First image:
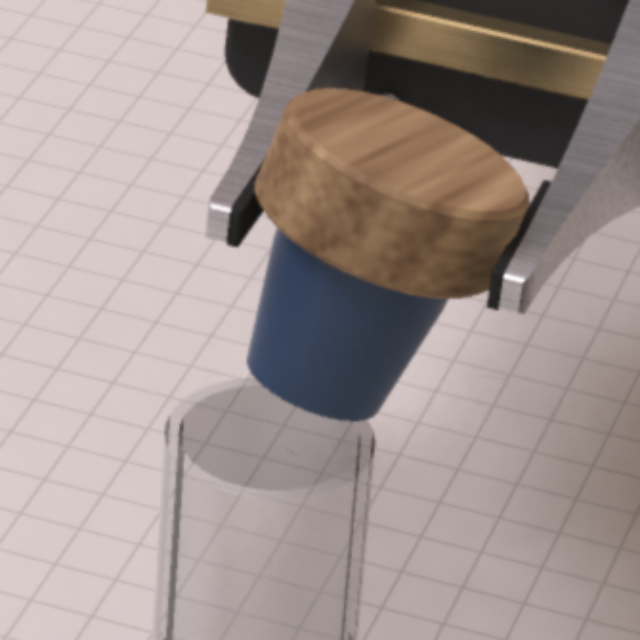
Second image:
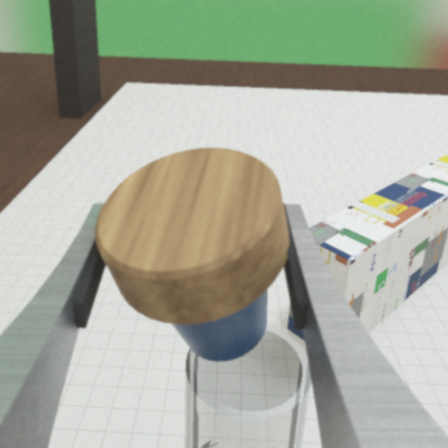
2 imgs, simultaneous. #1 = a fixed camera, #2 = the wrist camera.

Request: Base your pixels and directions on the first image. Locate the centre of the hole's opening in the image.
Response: (270, 436)
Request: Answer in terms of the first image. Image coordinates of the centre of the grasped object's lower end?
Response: (313, 382)
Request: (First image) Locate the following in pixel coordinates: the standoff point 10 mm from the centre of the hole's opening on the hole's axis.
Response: (274, 380)
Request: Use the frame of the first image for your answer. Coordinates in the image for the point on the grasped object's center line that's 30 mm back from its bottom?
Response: (387, 204)
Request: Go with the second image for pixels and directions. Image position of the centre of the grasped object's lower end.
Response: (224, 321)
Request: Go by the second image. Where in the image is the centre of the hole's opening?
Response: (248, 364)
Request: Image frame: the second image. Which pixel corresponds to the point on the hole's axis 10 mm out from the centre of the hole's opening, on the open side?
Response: (250, 332)
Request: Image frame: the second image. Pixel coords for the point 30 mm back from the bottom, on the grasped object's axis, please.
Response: (196, 233)
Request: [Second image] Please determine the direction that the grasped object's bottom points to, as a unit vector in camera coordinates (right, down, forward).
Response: [0.21, 0.81, 0.55]
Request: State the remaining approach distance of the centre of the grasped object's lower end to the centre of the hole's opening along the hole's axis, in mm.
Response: 12.0 mm
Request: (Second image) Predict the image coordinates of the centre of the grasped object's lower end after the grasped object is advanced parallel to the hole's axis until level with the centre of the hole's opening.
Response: (223, 359)
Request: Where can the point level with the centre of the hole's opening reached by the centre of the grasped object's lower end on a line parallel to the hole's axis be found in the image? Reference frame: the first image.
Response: (307, 450)
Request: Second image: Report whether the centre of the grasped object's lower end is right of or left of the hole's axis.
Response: Left
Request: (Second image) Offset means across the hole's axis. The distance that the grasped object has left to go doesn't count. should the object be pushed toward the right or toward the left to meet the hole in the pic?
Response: toward the right
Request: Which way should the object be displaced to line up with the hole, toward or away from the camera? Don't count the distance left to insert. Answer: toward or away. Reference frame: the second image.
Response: toward
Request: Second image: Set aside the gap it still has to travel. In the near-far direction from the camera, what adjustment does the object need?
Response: Move it nearer the camera.
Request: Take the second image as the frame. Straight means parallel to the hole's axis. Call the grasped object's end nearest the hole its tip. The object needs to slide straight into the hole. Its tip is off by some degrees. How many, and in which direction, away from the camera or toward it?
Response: 15 degrees, away from the camera.
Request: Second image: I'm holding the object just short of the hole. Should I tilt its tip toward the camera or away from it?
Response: Toward the camera.
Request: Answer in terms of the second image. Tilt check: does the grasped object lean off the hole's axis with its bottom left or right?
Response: Right
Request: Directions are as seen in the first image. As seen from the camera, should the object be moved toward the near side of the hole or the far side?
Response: far
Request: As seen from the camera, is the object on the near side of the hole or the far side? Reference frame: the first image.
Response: near
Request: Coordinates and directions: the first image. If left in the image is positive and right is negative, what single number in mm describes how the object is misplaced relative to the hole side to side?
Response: -5.7 mm
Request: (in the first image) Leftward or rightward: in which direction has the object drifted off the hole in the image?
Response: Rightward
